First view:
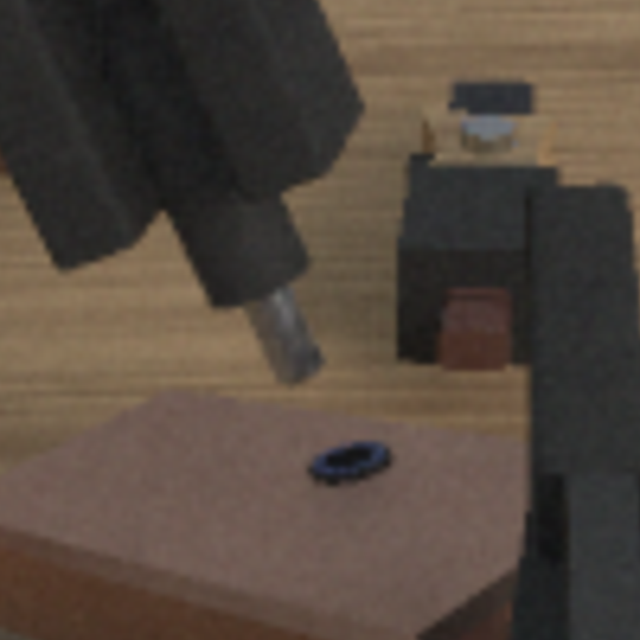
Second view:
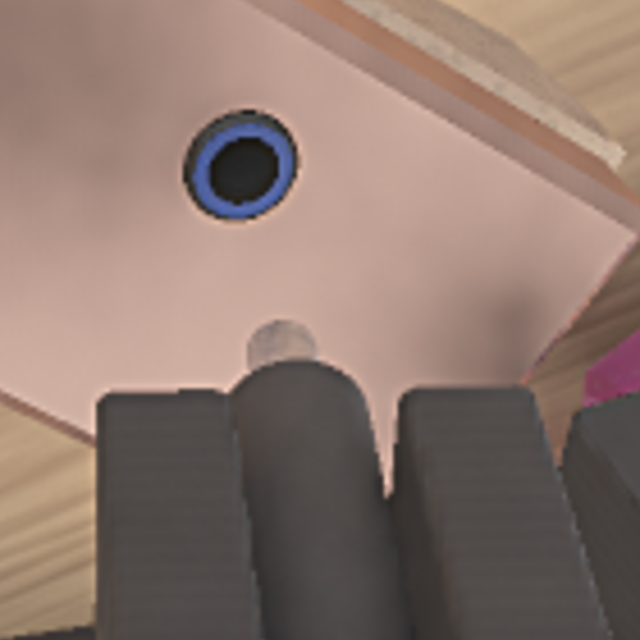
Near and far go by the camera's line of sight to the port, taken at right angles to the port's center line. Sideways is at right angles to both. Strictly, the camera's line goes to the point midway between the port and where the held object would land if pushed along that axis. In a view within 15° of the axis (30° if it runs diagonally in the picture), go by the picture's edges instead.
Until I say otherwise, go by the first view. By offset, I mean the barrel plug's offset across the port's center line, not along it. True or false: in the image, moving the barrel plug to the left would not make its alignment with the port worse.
False

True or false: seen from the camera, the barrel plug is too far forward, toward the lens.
True

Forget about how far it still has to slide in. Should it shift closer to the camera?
No

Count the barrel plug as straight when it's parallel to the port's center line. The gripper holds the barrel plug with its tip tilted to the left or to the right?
The tip is tilted to the right.
